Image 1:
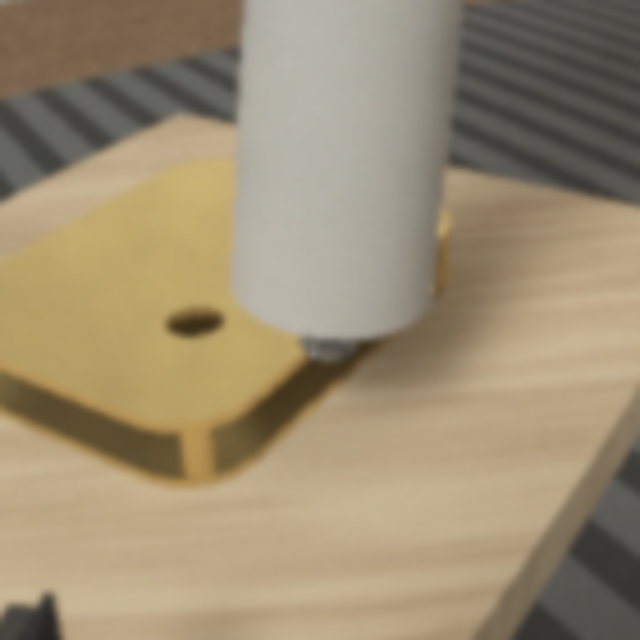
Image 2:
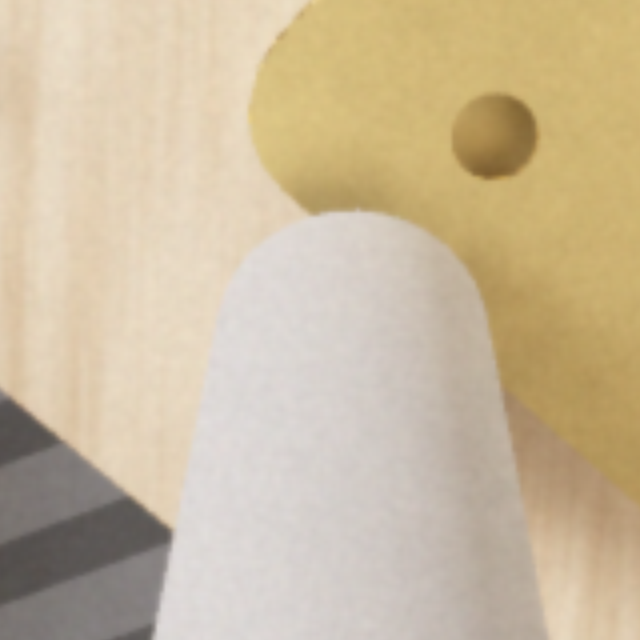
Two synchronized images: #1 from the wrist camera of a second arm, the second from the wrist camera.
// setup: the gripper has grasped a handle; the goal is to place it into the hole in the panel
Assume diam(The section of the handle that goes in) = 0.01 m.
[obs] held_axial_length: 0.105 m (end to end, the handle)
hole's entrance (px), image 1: (194, 321)
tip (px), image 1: (327, 344)
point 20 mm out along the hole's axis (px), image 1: (184, 223)
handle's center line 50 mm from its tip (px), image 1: (348, 62)
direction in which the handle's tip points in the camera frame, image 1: [-0.08, 0.87, 0.48]
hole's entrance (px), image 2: (495, 137)
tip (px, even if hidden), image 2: (352, 308)
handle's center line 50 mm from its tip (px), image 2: (352, 487)
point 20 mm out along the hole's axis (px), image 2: (517, 162)
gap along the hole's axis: 0.0032 m
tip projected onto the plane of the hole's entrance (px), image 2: (351, 301)
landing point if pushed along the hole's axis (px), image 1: (328, 360)
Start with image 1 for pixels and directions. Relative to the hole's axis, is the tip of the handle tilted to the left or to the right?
left
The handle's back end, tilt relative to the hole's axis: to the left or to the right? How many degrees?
right, 6°
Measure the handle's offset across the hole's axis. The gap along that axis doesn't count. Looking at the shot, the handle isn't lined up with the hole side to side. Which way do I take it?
Left
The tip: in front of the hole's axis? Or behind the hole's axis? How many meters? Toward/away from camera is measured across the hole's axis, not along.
in front, 0.0168 m
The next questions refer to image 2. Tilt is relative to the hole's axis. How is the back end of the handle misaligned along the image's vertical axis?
Tilted down
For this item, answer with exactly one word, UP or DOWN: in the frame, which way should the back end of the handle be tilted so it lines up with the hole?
UP
